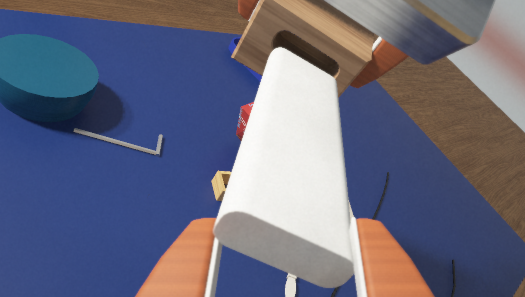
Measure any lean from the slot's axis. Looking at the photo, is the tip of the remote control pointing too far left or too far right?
It's pointing too far left.
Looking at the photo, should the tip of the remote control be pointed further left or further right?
It should be pointed further right.
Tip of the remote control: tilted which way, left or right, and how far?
5° to the left
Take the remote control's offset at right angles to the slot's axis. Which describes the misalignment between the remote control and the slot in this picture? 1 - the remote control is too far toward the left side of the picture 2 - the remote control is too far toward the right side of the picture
2
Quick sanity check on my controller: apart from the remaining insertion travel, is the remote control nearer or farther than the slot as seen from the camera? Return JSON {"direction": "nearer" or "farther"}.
{"direction": "nearer"}
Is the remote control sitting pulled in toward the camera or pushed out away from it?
Pulled in toward the camera, 4.4 mm.
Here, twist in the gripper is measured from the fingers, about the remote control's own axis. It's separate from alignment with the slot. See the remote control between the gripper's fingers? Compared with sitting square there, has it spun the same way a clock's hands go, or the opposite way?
It has spun the same way as a clock's hands, by 29°.
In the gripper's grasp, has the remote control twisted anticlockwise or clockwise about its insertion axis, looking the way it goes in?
Clockwise
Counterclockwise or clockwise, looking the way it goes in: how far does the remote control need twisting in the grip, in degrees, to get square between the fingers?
counterclockwise, 29 degrees
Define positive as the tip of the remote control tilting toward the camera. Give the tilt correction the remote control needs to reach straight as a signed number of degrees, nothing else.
13
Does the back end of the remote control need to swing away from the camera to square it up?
Yes
